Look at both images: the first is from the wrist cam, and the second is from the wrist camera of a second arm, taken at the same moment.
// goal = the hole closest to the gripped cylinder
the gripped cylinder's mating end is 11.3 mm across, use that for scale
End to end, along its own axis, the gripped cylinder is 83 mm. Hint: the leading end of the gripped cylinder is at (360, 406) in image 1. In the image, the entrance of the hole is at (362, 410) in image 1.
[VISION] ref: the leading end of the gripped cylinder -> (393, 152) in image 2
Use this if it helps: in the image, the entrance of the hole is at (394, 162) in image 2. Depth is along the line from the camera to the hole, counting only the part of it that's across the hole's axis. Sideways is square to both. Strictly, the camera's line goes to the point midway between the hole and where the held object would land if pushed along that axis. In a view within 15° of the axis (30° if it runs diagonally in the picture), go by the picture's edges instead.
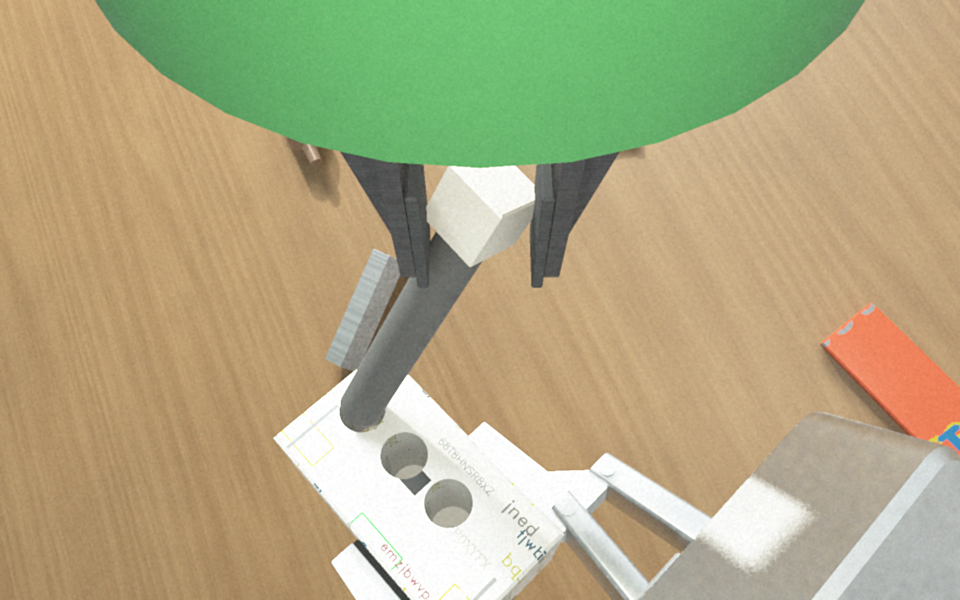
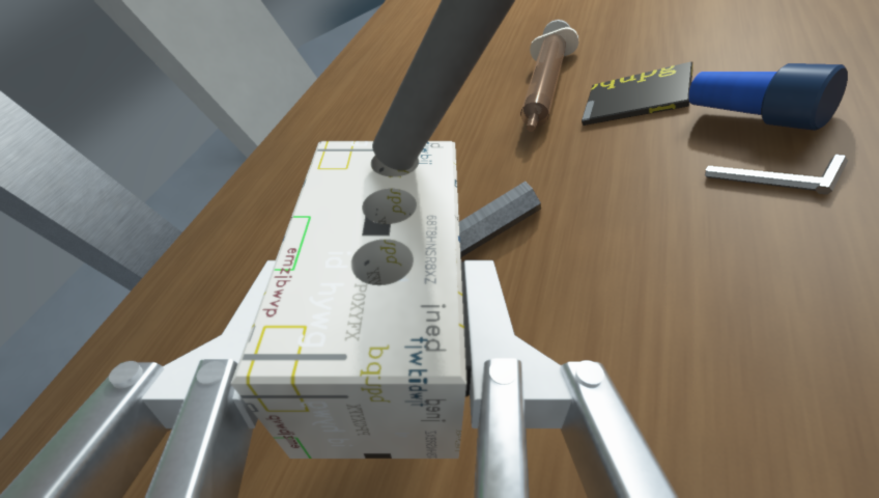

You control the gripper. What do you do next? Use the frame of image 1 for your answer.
Swing the gripped cylinder's rear end 28 degrees left, pivoting on its tip. Then guide it straight in.
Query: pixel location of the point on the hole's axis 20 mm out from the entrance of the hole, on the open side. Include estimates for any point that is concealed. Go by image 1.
(351, 382)
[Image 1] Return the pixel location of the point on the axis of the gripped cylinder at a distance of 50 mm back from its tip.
(433, 288)
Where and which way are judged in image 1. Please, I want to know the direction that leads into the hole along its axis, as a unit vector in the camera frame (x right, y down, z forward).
[0.00, 0.46, 0.89]
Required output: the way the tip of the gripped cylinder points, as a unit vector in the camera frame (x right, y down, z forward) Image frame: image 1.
[-0.42, 0.60, 0.68]
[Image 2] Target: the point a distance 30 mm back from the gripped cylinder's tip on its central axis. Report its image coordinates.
(452, 47)
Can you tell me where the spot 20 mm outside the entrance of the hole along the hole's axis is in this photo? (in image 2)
(387, 84)
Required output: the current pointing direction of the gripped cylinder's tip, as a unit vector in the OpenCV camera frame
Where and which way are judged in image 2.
[-0.46, 0.52, 0.73]
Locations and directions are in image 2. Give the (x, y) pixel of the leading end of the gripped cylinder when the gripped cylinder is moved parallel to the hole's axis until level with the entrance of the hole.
(394, 162)
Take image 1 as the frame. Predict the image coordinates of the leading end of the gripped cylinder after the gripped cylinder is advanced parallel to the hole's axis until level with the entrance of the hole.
(362, 410)
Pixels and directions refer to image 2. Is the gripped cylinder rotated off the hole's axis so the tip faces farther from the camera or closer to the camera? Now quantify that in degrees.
farther, 12 degrees
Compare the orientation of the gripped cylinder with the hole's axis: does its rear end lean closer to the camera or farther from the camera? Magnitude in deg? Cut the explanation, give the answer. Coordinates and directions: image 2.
closer, 12 degrees
